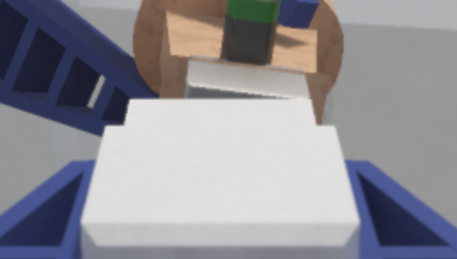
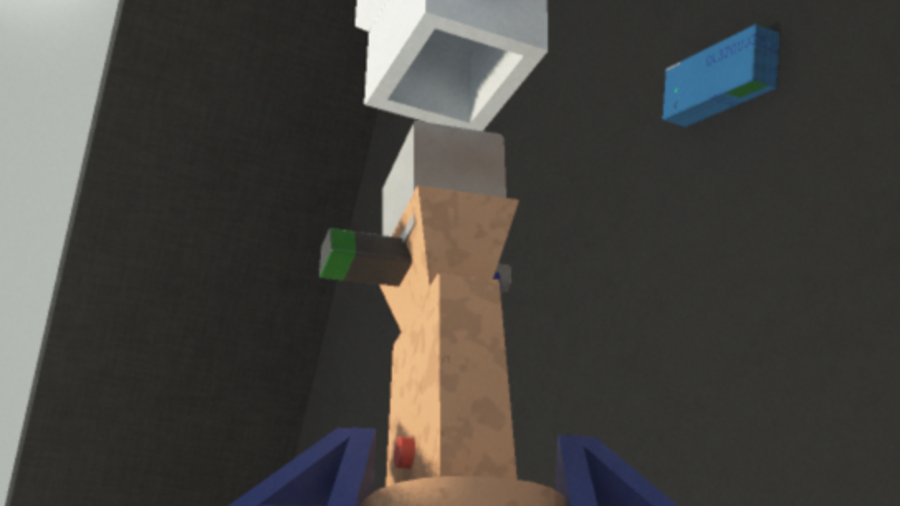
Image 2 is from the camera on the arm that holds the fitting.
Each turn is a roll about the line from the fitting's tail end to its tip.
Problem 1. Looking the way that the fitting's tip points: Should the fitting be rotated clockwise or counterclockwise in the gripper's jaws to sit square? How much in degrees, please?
17 degrees counterclockwise

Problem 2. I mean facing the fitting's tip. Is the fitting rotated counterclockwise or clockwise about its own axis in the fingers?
counterclockwise

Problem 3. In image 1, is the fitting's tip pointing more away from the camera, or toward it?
toward

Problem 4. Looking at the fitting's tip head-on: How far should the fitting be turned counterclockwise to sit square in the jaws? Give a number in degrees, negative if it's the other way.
-17

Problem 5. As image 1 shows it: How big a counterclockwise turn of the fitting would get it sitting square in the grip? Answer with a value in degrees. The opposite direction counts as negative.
-17
